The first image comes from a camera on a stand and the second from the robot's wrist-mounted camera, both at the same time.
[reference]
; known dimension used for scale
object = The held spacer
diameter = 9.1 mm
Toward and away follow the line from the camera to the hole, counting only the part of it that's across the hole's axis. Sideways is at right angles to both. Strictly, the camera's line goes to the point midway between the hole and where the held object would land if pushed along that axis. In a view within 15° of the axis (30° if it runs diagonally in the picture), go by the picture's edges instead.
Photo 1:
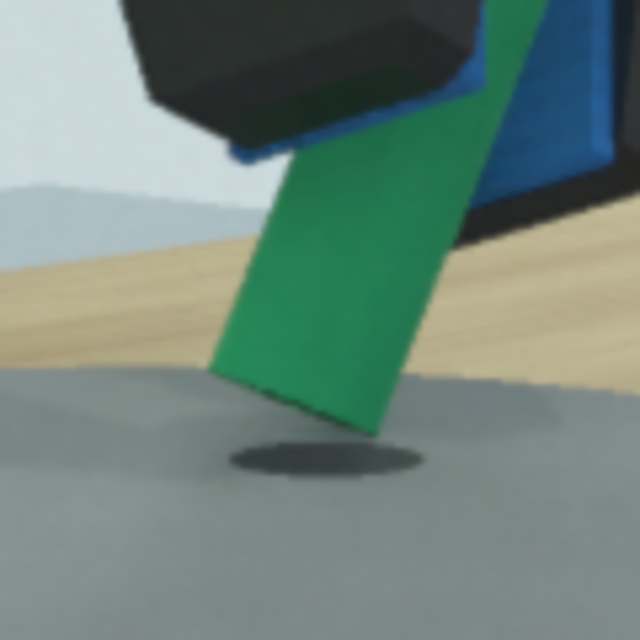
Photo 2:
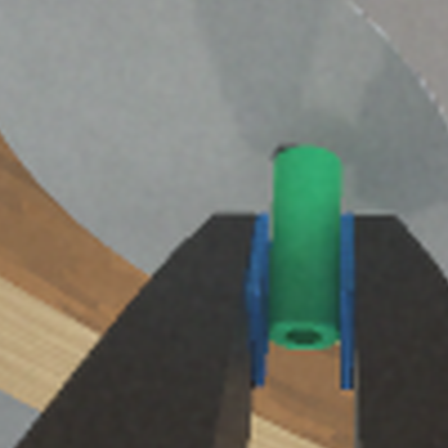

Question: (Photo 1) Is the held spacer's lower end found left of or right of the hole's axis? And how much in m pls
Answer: 0.0017 m left

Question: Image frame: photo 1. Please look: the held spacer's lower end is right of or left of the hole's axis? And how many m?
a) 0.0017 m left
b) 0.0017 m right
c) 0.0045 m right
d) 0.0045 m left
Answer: a

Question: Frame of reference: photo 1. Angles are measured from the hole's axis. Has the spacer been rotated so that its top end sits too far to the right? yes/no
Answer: yes

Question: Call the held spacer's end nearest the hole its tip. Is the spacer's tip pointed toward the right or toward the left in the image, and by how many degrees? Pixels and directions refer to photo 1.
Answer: Toward the left, 22°

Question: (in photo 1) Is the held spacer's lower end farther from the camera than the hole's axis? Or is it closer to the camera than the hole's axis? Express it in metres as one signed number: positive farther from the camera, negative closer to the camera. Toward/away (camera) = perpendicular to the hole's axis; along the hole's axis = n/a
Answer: 0.0042

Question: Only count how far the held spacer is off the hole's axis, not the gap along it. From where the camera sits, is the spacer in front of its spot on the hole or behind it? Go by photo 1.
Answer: behind

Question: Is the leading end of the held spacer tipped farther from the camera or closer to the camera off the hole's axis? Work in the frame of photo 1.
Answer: Closer
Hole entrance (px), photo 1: (326, 459)
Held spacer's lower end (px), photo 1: (292, 403)
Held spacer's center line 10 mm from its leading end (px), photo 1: (365, 217)
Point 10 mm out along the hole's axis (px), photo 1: (324, 255)
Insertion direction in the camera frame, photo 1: [-0.02, 0.97, 0.25]
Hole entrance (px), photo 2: (302, 169)
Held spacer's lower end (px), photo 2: (308, 165)
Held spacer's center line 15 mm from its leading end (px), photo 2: (305, 264)
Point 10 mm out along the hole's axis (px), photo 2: (269, 221)
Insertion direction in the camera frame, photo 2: [0.40, -0.58, 0.70]
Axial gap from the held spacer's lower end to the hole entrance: 0.0020 m
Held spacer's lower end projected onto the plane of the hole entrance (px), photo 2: (314, 154)
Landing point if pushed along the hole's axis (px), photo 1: (292, 443)
